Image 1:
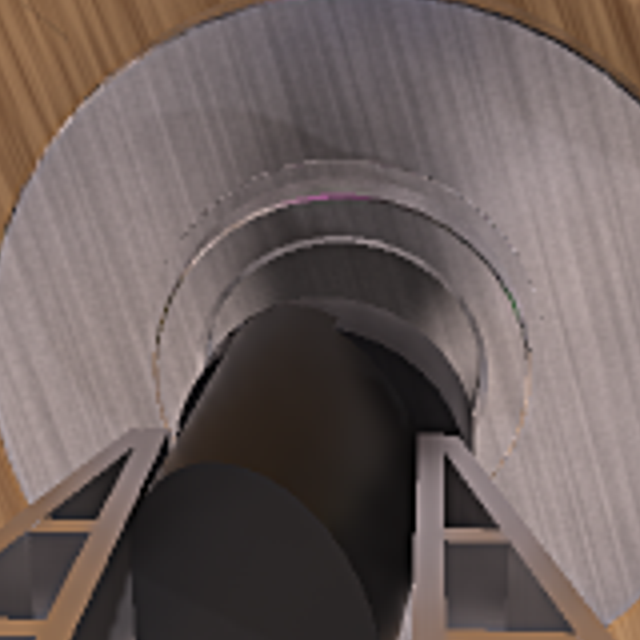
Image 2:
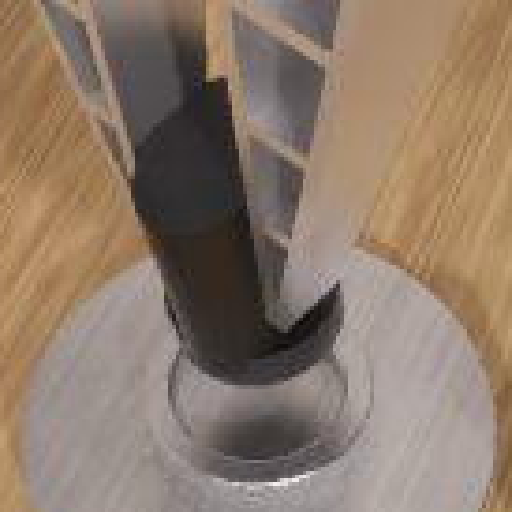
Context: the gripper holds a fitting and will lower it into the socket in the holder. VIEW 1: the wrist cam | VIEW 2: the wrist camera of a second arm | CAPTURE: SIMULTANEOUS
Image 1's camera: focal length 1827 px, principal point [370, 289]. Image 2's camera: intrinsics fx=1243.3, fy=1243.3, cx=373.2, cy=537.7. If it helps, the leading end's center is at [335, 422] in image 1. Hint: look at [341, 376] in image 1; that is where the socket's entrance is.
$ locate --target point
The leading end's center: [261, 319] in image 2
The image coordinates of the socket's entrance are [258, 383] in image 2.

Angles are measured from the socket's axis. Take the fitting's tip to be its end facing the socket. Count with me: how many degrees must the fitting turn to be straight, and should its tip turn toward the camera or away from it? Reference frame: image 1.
4 degrees, away from the camera.
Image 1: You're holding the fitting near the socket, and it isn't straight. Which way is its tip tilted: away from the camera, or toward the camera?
toward
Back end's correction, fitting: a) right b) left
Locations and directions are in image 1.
a
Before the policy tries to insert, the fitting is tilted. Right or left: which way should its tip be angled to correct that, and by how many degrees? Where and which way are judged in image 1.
Left, 6 degrees
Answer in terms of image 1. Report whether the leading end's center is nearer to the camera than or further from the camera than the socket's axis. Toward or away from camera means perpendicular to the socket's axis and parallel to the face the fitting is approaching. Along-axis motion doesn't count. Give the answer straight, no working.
Nearer
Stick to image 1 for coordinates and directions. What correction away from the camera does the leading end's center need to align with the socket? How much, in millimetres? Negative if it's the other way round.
2
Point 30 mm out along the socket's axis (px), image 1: [326, 483]
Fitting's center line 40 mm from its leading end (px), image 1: [258, 617]
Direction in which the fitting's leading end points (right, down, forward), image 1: [0.15, -0.37, 0.92]
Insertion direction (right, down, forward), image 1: [0.04, -0.33, 0.94]
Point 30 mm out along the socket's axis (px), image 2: [247, 291]
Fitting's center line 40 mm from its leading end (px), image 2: [215, 162]
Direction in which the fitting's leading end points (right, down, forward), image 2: [0.10, 0.45, 0.89]
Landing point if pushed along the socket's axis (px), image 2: [267, 376]
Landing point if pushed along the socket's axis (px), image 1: [344, 359]
